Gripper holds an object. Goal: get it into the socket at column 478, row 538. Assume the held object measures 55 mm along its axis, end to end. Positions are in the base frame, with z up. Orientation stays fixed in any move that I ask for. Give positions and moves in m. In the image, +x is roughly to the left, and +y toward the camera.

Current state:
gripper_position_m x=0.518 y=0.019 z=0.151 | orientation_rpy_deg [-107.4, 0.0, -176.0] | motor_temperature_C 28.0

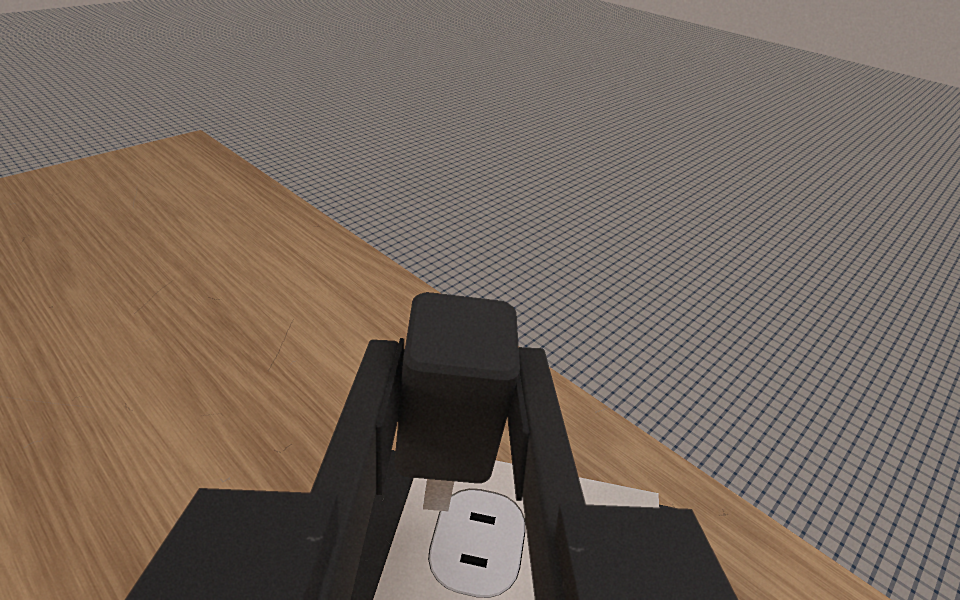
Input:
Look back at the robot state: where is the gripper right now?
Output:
x=0.518 y=0.019 z=0.151
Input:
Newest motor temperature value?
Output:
28.0 C
